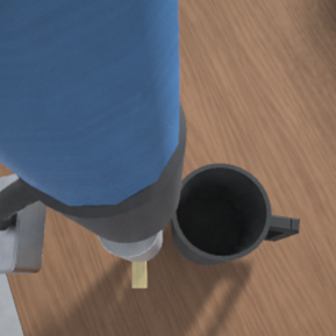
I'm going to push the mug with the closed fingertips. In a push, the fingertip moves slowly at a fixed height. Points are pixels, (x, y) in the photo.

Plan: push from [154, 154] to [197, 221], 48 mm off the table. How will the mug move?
It slides, and turns counterclockwise by about 35° (seen from above).
